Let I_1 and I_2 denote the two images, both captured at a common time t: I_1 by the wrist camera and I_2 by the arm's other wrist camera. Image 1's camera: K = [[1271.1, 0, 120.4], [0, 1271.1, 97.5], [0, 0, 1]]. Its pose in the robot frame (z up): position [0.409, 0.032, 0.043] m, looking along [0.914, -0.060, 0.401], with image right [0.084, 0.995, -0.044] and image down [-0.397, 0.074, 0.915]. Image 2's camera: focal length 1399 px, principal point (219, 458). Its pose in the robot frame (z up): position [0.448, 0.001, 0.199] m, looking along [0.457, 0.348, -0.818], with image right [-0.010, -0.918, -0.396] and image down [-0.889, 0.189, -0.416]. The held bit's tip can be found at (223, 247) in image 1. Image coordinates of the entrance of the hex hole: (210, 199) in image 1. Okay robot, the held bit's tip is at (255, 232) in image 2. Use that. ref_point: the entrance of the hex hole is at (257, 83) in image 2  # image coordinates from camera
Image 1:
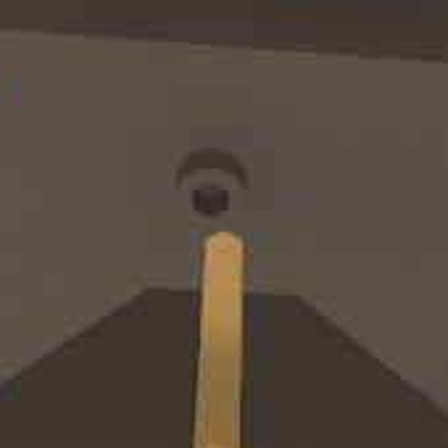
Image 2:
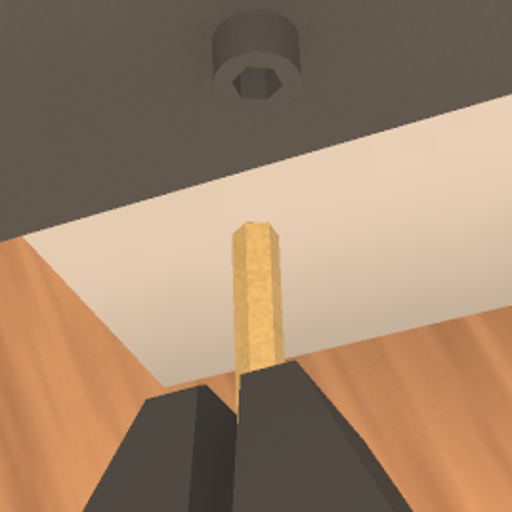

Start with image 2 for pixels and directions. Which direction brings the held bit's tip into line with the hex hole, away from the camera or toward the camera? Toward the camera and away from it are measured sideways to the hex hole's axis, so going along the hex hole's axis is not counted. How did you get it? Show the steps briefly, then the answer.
Image 2: tip at (255, 232), hex hole at (257, 83)
Image 1: tip at (223, 247), hex hole at (210, 199)
Let g be the gap along the axis, d the offset away from image 2's camera, and s the offset to the right in image 2
s ≈ -0.7 mm
In image 2 it looks 12.4 mm out along the axis: 0.74 g + 0.67 d = 12.4
In image 1 it looks 4.6 mm out along the axis: 0.47 g - 0.82 d - 0.33 s = 4.6
Solving: g = 14.2 mm, d = 2.8 mm
Final answer: Toward
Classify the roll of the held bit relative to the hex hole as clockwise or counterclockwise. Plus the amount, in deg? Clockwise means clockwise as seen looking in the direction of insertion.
Counterclockwise, 3 deg
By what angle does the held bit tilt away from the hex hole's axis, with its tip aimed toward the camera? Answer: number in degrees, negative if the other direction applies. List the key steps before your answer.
If it were straight, the held bit would be seen about 54° from end-on
It's seen about 54° from end-on
Its back end leans 54 - 54 = 0°
Final answer: 0
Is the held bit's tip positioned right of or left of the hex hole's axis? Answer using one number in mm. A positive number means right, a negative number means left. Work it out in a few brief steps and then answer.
Tip at (255, 232), hex hole at (257, 83)
Gap along the axis ≈ 14.2 mm
Pushed straight in, it lands at (250, 105)
Its miss has a component of 7.3 px left
Scale that way ≈ 11.16 px/mm
Offset = 7.3 / 11.16 = 0.7 mm
Final answer: -0.7
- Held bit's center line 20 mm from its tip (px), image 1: (219, 364)
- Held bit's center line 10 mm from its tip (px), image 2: (258, 331)
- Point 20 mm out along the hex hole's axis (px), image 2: (264, 269)
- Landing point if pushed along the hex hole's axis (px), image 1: (226, 182)
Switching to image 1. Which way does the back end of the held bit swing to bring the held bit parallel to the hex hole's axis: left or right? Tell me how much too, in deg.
0 deg
